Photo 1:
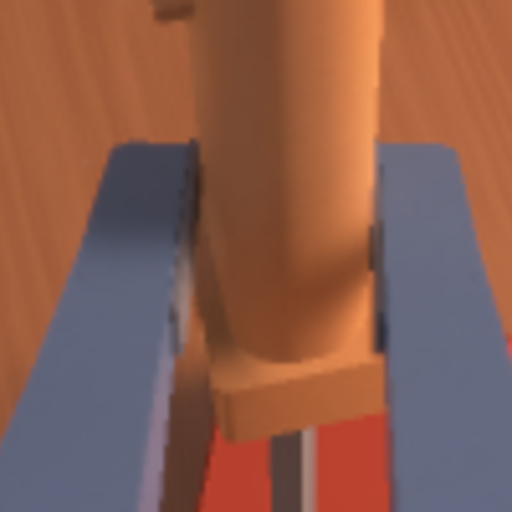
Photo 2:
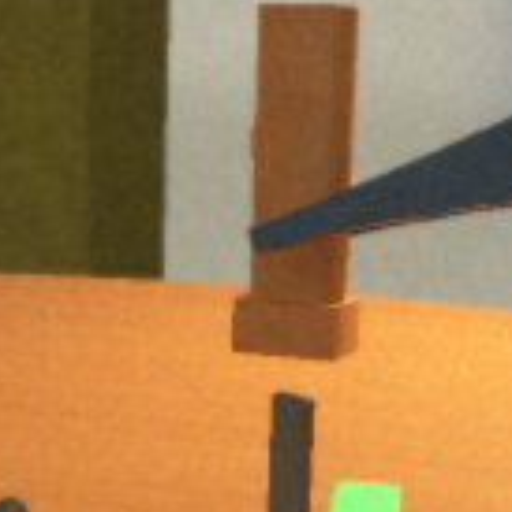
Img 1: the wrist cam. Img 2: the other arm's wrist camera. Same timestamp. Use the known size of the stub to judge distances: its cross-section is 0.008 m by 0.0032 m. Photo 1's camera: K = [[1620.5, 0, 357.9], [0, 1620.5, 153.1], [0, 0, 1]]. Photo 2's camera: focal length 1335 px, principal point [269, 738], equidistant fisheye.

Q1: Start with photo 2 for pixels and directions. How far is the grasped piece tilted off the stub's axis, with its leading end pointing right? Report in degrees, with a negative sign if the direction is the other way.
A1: 0.0

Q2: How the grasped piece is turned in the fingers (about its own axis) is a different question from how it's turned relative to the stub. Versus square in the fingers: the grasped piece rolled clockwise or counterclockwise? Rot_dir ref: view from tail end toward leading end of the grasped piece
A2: Counterclockwise

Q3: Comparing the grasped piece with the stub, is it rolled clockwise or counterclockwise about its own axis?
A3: Counterclockwise
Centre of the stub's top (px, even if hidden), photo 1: [289, 366]
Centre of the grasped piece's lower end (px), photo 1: [287, 324]
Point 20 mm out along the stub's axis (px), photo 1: [286, 254]
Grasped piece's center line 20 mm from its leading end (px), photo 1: [283, 200]
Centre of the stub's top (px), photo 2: [293, 393]
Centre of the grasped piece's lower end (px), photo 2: [295, 350]
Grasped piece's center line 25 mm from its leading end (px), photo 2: [300, 217]
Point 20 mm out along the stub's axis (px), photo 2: [297, 288]
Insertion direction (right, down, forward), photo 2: [-0.03, 0.88, 0.47]
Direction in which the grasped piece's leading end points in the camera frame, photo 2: [-0.03, 0.88, 0.47]
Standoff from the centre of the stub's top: 8.3 mm
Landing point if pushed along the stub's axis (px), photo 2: [293, 393]
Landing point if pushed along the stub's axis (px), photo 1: [288, 367]
